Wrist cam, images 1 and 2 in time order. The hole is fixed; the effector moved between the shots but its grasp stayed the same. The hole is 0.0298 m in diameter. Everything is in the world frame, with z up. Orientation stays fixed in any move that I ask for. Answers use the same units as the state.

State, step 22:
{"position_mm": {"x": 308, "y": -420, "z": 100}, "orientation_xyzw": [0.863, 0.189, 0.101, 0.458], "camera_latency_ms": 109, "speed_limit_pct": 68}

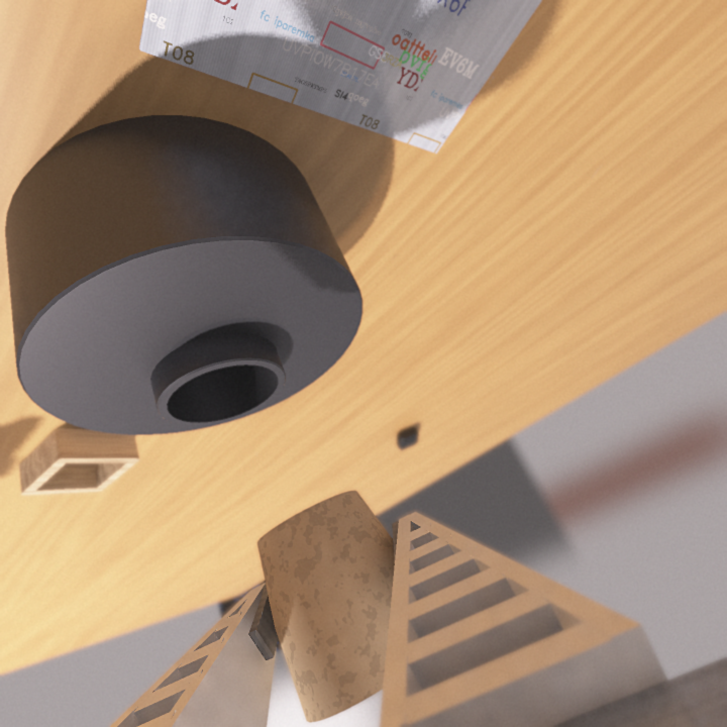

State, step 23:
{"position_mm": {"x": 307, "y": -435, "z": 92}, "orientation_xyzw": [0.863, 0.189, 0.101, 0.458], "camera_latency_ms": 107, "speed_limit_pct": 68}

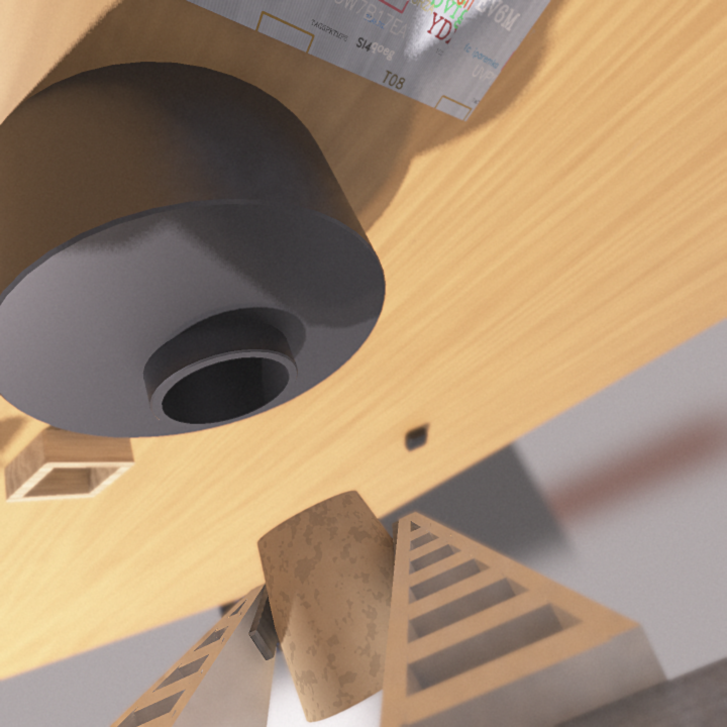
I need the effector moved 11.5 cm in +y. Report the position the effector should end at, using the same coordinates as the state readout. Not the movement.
{"x": 307, "y": -320, "z": 92}

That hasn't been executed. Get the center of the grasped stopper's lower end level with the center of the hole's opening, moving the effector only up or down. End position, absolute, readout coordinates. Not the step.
{"x": 307, "y": -435, "z": 59}

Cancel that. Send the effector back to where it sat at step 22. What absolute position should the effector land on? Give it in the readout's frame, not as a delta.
{"x": 308, "y": -420, "z": 100}

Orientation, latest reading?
[0.863, 0.189, 0.101, 0.458]
